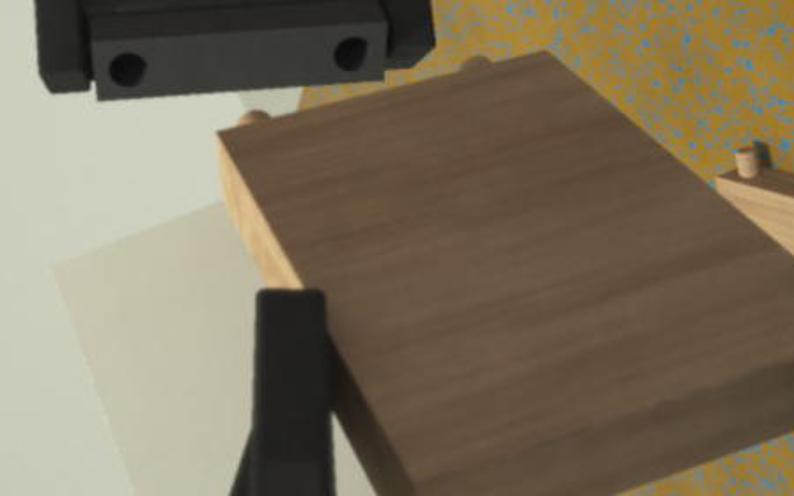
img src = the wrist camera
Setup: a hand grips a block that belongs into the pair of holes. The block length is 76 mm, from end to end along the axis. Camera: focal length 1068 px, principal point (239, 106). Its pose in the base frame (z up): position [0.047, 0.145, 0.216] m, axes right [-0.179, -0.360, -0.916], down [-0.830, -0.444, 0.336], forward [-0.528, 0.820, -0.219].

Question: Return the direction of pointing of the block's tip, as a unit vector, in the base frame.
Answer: [0.03, 1.00, -0.06]

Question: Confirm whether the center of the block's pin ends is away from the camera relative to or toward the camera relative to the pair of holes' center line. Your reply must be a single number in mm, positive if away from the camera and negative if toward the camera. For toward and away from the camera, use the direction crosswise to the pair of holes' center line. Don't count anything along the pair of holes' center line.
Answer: 5.8

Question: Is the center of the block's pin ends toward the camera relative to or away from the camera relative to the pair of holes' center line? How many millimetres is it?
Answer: Away, 5.8 mm

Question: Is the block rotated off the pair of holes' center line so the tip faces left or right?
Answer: Left

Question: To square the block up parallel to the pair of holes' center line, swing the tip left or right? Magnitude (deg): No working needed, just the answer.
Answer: Right, 11°

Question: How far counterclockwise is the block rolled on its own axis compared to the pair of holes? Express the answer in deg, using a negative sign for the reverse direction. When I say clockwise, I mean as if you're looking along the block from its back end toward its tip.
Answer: 4

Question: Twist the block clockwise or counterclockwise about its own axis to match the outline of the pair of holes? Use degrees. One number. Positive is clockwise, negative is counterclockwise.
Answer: 4

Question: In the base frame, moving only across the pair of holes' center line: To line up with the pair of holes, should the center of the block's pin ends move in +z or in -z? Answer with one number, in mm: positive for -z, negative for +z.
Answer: -17.9

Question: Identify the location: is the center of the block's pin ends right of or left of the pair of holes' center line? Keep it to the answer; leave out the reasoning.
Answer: Right

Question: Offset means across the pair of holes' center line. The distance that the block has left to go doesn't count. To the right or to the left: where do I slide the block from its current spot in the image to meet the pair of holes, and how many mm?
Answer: To the left, 18.0 mm

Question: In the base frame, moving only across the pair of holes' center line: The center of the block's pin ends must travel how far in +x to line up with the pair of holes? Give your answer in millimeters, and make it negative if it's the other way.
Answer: 3.6

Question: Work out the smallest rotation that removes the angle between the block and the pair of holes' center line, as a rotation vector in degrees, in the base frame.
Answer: [-11, 1, 2]

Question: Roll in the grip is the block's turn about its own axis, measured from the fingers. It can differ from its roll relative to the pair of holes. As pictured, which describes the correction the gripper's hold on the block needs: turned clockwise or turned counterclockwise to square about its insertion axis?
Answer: It needs to be turned clockwise.
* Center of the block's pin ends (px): (365, 97)
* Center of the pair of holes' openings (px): (241, 62)
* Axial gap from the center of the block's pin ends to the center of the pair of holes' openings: 13.8 mm
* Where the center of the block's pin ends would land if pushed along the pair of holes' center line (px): (348, 57)
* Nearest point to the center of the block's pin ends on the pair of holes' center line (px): (251, 103)
